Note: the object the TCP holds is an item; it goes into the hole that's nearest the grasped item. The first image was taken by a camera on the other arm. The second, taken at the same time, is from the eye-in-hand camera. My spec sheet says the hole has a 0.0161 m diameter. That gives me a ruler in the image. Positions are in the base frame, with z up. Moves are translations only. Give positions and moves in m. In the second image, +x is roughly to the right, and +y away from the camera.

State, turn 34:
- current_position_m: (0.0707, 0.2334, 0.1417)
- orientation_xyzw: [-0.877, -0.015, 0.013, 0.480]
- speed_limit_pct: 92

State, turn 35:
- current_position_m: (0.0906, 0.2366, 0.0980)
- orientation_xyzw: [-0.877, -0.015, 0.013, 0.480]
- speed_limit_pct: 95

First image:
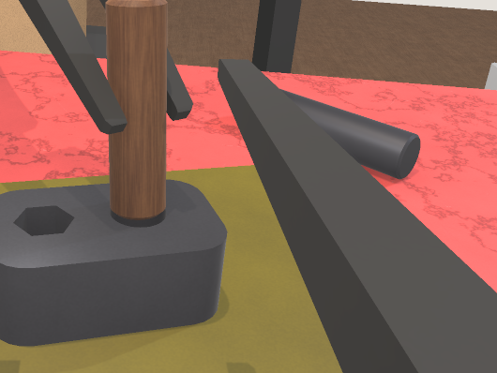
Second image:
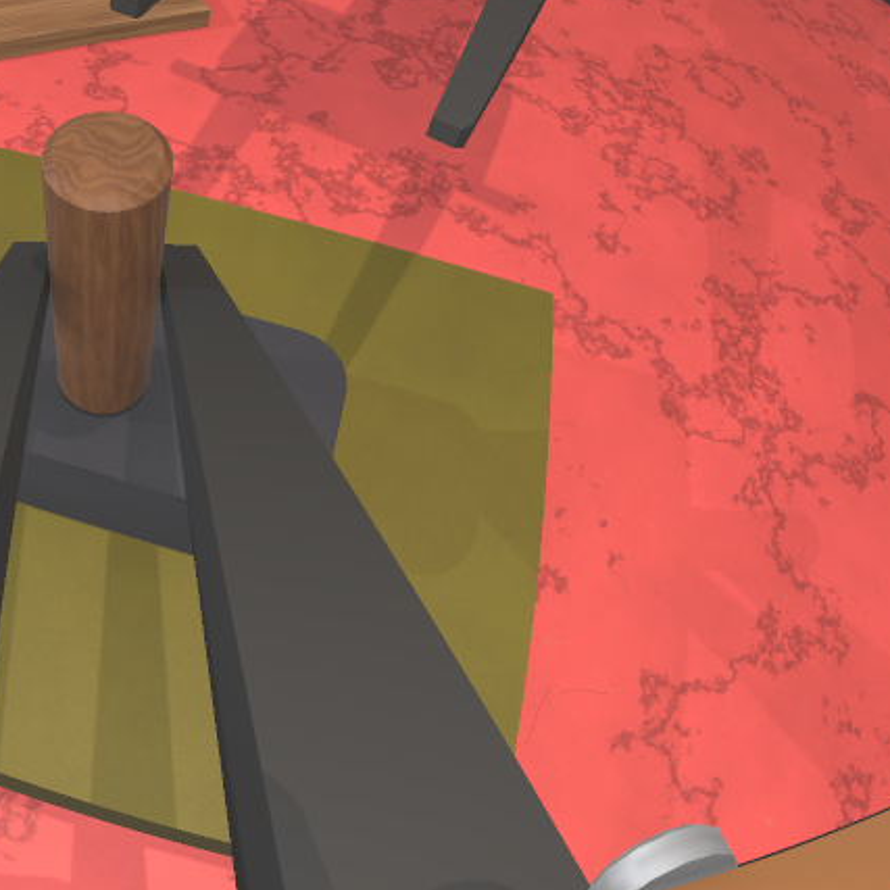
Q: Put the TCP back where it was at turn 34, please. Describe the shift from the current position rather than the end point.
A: (-0.0199, -0.0032, 0.0437)
